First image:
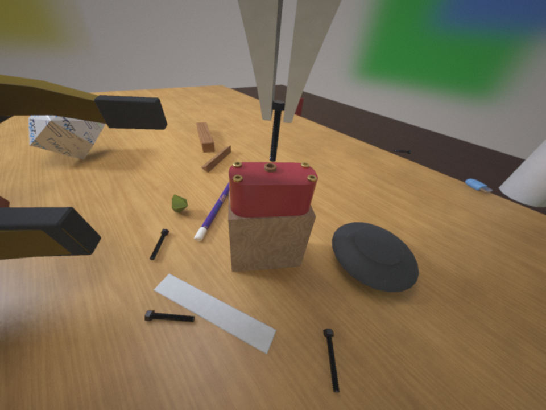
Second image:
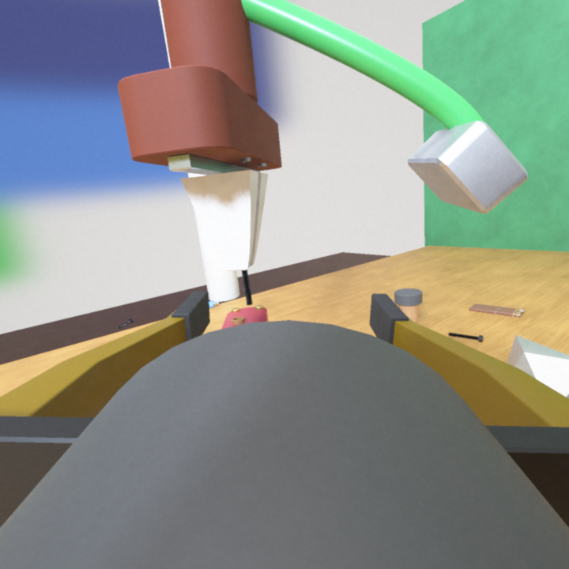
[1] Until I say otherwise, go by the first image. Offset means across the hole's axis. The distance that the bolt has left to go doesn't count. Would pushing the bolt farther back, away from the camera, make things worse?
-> No
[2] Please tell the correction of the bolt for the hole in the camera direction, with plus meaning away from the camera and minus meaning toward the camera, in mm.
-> +8.7 mm
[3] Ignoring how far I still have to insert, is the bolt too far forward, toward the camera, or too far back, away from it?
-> It's too far forward.
